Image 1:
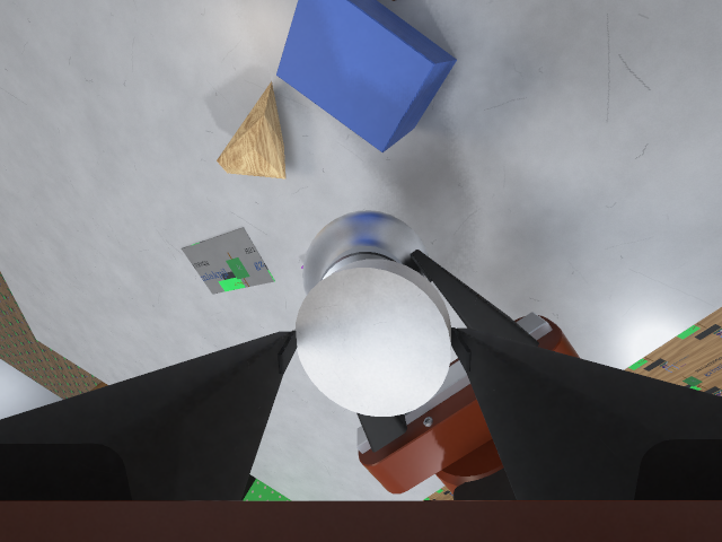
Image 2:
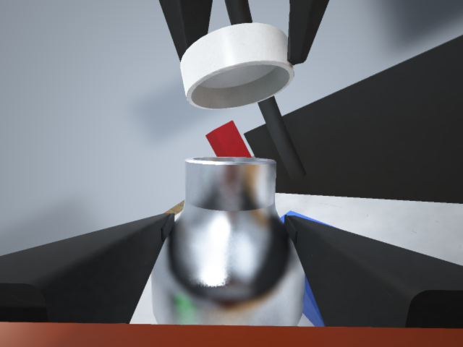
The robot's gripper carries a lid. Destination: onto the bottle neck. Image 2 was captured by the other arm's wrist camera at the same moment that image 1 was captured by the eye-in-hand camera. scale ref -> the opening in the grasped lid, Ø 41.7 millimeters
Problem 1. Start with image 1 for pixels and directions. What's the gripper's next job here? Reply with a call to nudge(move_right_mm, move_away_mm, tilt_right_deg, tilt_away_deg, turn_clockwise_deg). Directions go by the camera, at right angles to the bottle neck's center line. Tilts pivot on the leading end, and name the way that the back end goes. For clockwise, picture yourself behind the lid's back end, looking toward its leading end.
nudge(-4.2, 0.1, 14, -2, 0)
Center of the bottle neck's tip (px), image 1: x=365, y=301
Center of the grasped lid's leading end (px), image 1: x=377, y=328
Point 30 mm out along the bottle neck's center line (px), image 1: x=364, y=329
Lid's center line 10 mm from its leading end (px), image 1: x=370, y=341
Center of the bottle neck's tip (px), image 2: x=230, y=159
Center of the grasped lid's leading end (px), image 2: x=239, y=91
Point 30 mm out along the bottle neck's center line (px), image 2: x=231, y=90
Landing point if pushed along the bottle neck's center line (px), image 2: x=238, y=159
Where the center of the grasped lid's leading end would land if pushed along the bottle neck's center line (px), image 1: x=376, y=301
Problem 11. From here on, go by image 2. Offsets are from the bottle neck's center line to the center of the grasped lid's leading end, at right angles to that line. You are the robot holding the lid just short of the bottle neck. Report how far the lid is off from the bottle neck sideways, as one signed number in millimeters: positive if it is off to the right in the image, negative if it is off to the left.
+3 mm
